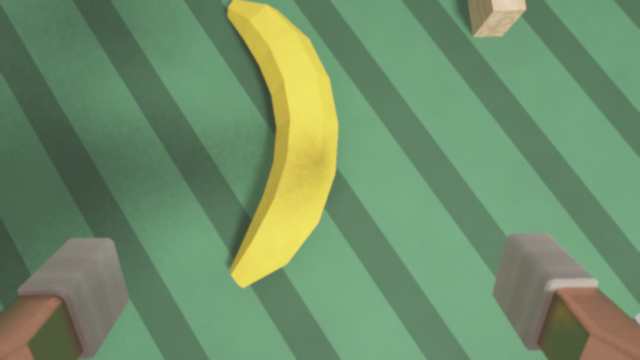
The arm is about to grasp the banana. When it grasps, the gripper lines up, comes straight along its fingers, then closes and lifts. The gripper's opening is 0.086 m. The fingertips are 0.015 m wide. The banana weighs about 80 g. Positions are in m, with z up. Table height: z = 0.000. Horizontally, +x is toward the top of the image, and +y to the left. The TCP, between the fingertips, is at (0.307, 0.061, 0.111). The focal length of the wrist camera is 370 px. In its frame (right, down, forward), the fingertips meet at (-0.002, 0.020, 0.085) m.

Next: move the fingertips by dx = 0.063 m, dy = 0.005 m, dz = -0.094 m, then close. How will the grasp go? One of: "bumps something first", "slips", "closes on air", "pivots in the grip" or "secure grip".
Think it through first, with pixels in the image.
Open fingertips: (217, 131) and (386, 130)
Their height above the table: 0.016 m
Way in: clear.
The fingers overlap it by 0.019 m from their tips.
Width at the pads: 0.031 m
Once gripped, the pads press on it about 5° from head-on.
Weight: about 80 g
Center of mass: (289, 127)
The pads can hold that.
Answer: secure grip
